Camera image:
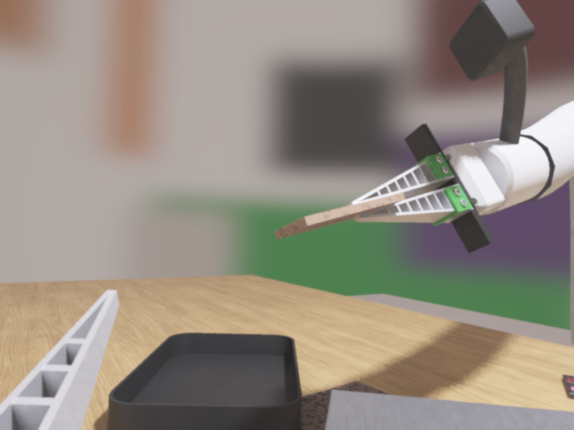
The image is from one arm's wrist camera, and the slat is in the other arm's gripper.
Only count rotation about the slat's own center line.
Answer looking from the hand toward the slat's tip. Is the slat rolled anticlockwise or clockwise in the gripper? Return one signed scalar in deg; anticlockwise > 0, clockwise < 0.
+9
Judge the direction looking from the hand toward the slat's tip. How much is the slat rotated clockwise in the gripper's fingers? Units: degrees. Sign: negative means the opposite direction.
-9
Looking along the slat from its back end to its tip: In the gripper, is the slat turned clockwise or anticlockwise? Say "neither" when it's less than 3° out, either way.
anticlockwise
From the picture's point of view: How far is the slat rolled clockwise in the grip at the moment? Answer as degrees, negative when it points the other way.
+9
